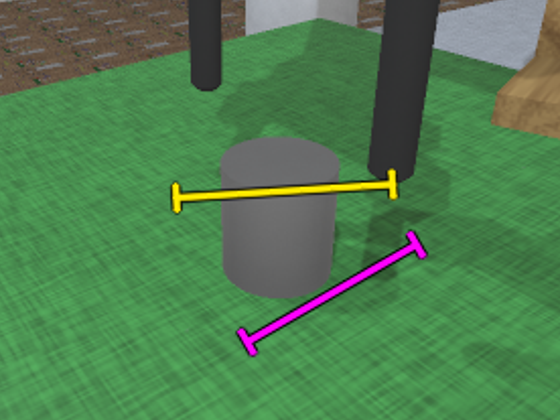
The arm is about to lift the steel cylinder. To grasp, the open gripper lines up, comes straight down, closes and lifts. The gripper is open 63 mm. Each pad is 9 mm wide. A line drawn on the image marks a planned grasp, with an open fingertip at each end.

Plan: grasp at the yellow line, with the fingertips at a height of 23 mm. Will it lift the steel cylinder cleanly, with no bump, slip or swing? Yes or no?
Yes
